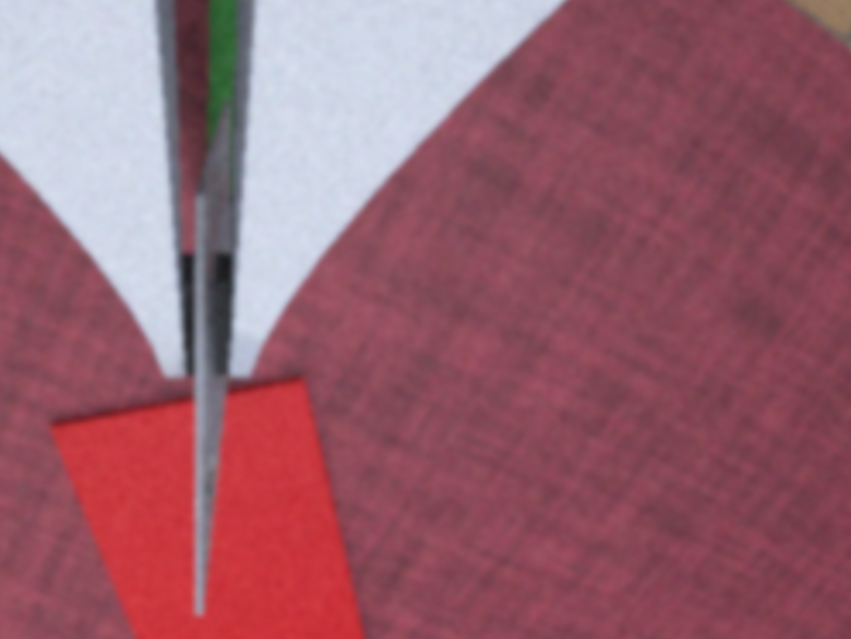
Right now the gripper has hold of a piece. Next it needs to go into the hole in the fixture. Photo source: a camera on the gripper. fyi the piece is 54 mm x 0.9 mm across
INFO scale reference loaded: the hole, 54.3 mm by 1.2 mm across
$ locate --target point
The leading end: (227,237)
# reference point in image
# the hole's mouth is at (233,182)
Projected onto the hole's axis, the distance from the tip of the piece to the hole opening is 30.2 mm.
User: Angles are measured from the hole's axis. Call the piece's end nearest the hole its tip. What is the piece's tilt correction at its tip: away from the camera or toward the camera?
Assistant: The tip needs 9° toward the camera.

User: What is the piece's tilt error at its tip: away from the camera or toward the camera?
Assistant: The tip is off by 9° away from the camera.

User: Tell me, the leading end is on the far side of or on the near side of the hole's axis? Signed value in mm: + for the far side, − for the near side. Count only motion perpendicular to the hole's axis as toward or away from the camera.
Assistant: +0.1

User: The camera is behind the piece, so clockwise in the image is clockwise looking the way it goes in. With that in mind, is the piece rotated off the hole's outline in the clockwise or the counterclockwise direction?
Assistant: It's rotated off in the counterclockwise direction.
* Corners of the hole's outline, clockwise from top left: (234,67), (240,67), (233,289), (227,288)
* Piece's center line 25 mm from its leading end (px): (221,274)
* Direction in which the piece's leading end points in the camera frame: [0.07, -0.44, 0.90]
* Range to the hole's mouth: 23.2 cm
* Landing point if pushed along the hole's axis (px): (233,182)
